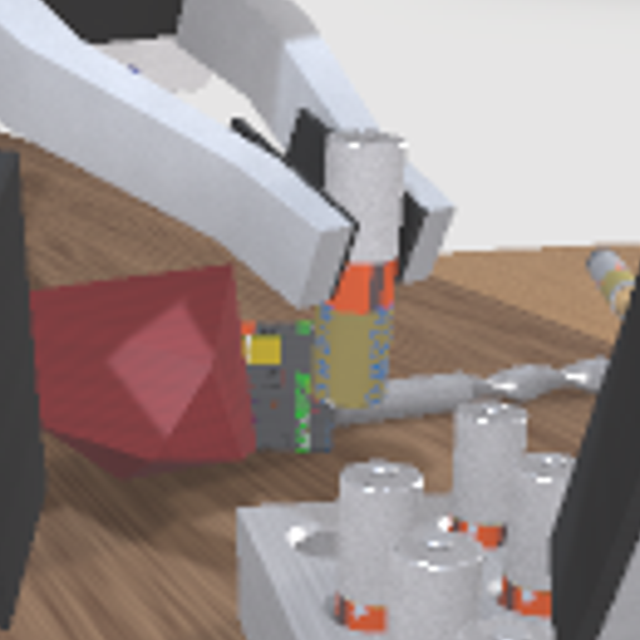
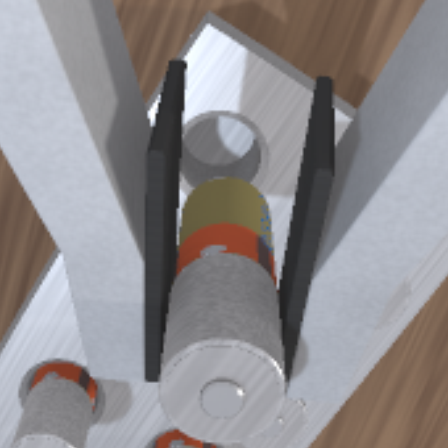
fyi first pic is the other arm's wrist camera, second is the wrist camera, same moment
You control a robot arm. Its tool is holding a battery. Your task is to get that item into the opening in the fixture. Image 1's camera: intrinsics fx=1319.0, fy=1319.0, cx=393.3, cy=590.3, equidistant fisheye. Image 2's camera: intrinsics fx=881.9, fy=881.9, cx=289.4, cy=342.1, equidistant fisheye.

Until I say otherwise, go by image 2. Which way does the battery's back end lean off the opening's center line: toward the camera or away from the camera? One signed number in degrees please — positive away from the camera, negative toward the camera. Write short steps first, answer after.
Leading end at (225, 217)
50 mm back along its center line: (222, 395)
If it were straight, that would be at (234, 367)
The difference has a component of 27.8 px away from the camera
At about 7.92 px/mm, that's 27.8 / 7.92 = 3.5 mm
Its back end leans asin(3.5 / 50) = 4° that way, so its leading end points toward the camera
Answer: 4
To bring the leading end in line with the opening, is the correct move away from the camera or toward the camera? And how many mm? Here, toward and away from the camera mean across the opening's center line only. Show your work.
Image 2: leading end at (225, 217), opening at (219, 159)
Image 1: leading end at (348, 395), opening at (335, 539)
Let g be the gap along the axis, d the offset away from image 2's camera, and s the offset to the right in image 2
s ≈ 0.7 mm
In image 2 it looks 9.5 mm out along the axis: 0.26 g + 0.97 d - 0.01 s = 9.5
In image 1 it looks 27.5 mm out along the axis: 0.92 g - 0.25 d + 0.3 s = 27.5
Solving: g = 30.1 mm, d = 1.7 mm
Answer: toward, 1.7 mm
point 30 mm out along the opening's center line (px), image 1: (339, 395)
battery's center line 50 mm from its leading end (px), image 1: (367, 137)
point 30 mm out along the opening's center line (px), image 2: (221, 207)
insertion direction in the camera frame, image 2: [-0.08, -0.45, 0.89]
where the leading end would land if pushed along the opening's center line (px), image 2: (223, 166)
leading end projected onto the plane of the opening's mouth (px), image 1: (343, 541)
